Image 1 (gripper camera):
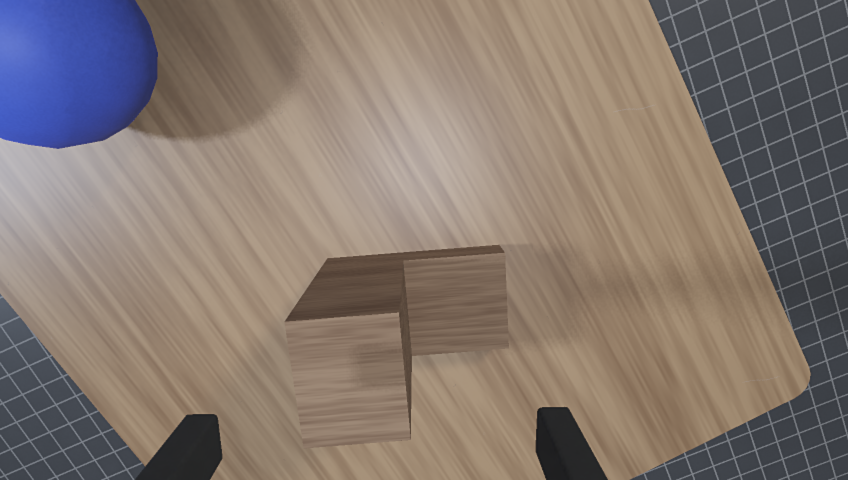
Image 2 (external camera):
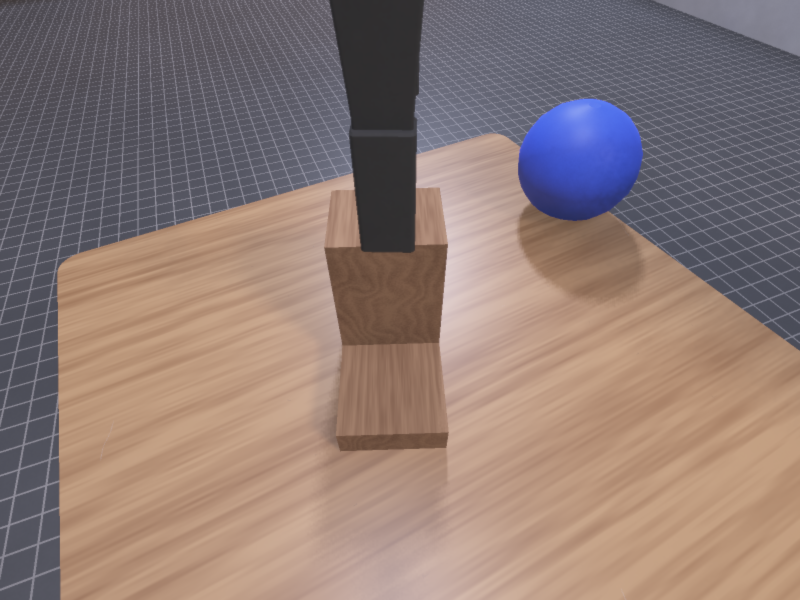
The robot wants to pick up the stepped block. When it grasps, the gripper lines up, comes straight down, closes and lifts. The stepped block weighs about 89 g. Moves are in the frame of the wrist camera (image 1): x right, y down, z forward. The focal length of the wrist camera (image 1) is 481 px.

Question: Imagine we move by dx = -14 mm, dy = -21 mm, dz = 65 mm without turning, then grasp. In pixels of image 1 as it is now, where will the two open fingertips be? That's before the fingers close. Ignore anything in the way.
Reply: (254, 313) and (459, 309)

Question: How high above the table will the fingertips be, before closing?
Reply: 41 mm

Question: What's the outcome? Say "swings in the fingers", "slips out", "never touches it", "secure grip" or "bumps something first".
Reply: secure grip

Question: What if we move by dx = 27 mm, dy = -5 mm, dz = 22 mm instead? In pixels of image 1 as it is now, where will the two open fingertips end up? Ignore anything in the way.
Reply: (343, 389) and (608, 384)

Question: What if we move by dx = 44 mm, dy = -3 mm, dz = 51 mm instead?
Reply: (406, 367) and (625, 363)

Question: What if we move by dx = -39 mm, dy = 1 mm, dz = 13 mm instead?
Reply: (98, 421) and (383, 415)

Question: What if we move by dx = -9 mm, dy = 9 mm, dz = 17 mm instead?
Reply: (216, 445) and (491, 439)

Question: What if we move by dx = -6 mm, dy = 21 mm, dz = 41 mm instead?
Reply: (254, 448) and (488, 443)
